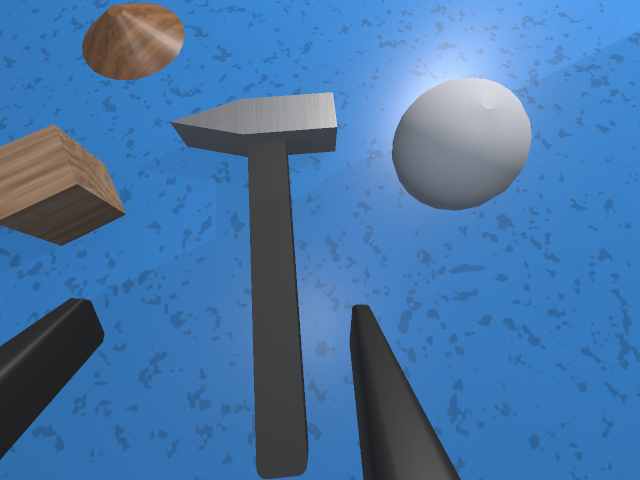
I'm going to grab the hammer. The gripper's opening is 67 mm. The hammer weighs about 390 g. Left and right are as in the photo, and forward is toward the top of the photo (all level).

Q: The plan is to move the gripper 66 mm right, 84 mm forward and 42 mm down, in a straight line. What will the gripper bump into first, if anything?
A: The ball

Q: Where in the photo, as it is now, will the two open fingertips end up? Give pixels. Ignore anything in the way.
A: [334, 139] and [474, 142]

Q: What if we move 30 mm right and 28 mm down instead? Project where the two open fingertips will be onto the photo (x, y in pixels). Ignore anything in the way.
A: [237, 320] and [426, 325]

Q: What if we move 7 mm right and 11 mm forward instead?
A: [131, 275] and [373, 280]

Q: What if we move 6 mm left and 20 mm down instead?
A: [119, 321] and [325, 325]

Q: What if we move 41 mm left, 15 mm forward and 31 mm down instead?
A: [54, 280] and [233, 284]

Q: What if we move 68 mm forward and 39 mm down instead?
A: [189, 167] and [337, 170]

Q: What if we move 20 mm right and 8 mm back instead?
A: [167, 350] and [427, 356]

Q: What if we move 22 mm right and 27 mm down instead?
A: [213, 321] and [406, 326]
